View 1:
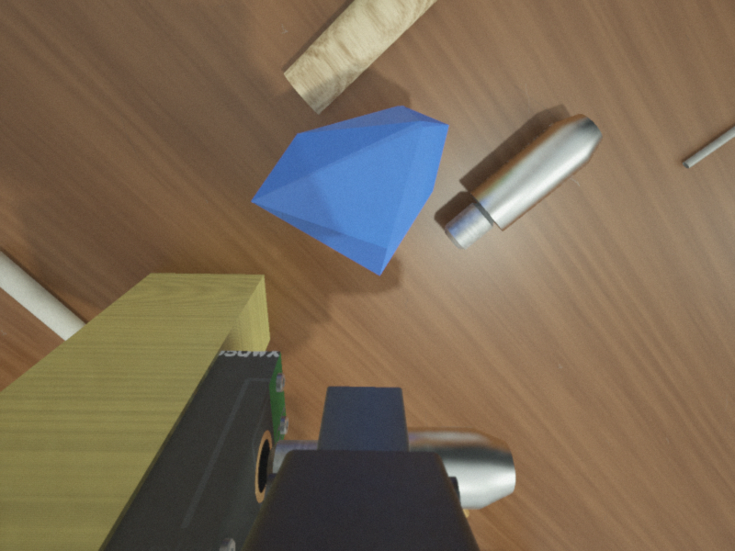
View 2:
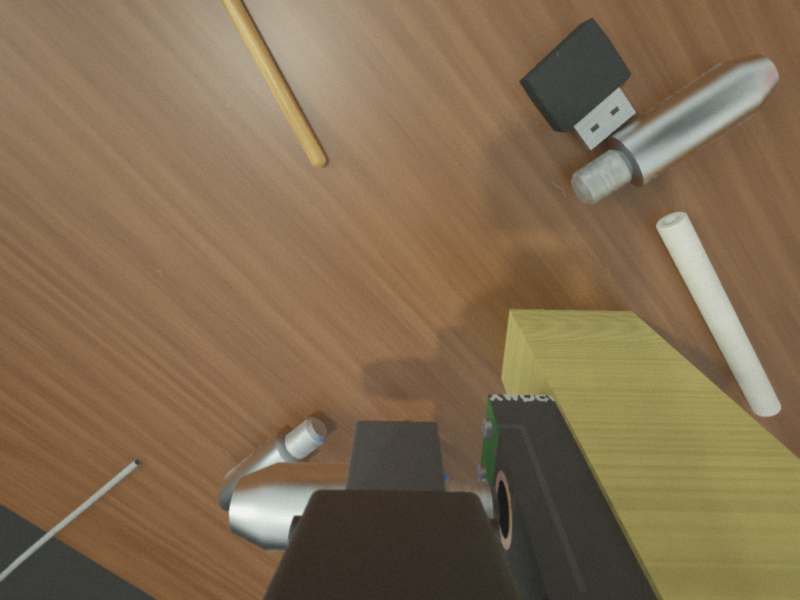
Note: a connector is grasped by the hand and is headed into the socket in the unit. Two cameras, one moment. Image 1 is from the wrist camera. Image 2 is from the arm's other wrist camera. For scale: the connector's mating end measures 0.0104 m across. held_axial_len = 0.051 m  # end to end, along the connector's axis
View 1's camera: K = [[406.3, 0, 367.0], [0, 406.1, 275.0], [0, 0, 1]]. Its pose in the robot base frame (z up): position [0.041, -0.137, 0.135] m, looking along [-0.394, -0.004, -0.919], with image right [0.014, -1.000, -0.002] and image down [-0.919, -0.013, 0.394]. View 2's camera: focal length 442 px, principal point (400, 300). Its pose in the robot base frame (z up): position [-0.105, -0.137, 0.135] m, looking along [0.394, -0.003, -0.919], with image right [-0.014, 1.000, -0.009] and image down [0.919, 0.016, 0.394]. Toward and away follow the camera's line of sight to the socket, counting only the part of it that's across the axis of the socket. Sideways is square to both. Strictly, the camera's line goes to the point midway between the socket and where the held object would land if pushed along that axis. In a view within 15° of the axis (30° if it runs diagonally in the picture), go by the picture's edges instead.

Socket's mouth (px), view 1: (264, 465)
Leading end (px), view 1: (270, 465)
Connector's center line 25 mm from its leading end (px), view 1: (385, 465)
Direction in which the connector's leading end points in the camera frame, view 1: [-1.00, -0.01, -0.01]
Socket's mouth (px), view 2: (503, 508)
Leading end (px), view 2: (495, 508)
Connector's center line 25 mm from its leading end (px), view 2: (370, 506)
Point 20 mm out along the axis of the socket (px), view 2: (403, 507)
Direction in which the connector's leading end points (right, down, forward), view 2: [1.00, 0.01, -0.01]
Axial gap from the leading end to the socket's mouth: 1 mm
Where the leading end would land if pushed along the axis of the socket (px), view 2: (503, 509)
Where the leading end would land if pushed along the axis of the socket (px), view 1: (264, 465)

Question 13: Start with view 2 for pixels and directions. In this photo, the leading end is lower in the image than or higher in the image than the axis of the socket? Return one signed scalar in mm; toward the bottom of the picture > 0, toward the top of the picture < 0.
0
